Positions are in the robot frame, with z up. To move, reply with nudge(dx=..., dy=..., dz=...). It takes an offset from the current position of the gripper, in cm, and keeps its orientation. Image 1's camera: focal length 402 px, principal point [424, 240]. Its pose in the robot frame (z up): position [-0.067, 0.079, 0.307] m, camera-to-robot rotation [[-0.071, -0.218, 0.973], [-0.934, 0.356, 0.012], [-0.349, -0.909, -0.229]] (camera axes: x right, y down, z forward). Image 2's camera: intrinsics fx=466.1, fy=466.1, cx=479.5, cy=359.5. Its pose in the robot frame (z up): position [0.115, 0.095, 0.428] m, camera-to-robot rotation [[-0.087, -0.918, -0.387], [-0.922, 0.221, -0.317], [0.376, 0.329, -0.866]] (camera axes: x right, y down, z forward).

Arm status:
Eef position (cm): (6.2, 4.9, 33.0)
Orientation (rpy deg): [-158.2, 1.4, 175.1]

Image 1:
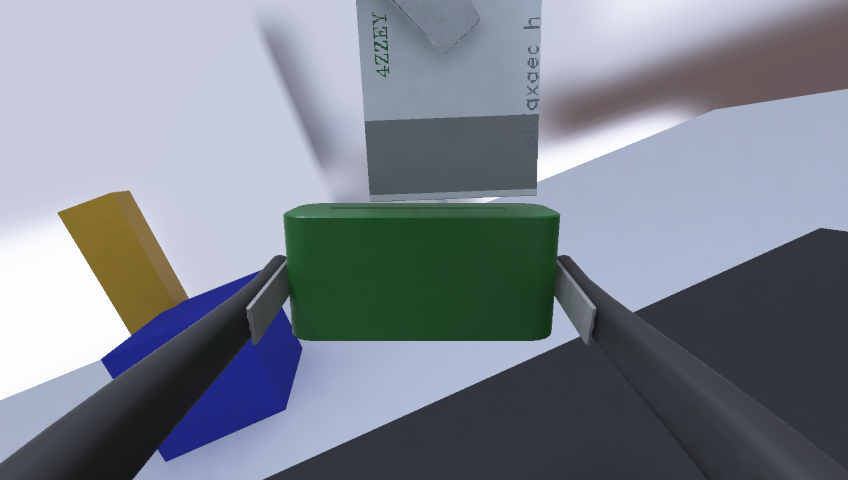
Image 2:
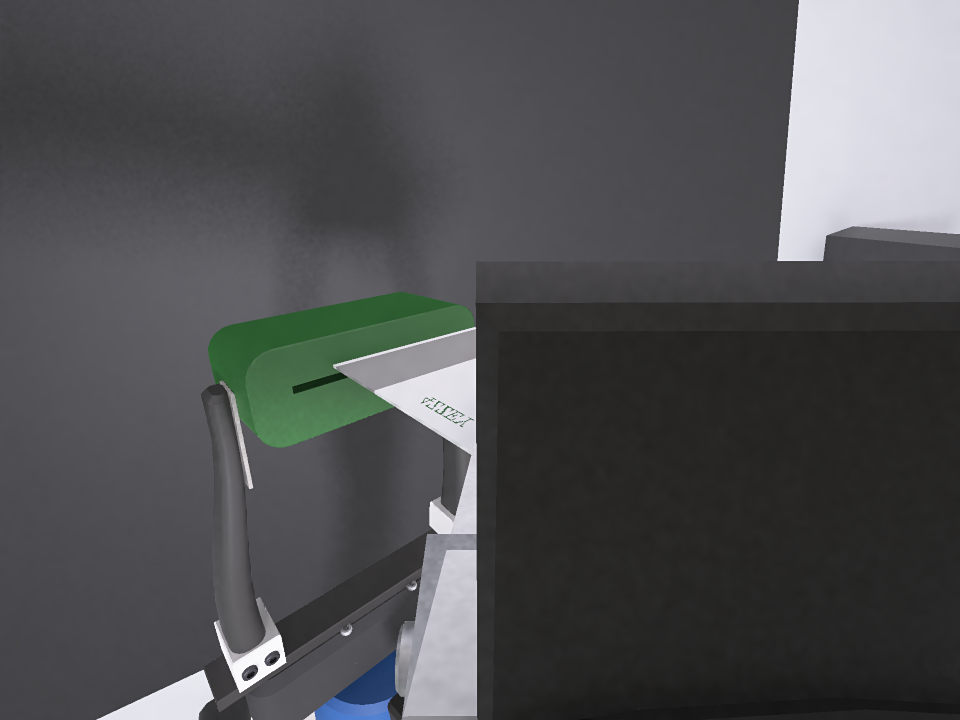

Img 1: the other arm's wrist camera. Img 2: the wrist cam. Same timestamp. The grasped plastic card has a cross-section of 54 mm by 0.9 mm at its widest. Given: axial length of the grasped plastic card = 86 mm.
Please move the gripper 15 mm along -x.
nudge(dx=-1.5, dy=0.0, dz=0.0)
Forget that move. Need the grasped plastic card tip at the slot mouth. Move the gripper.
nudge(dx=-0.3, dy=1.2, dz=0.2)
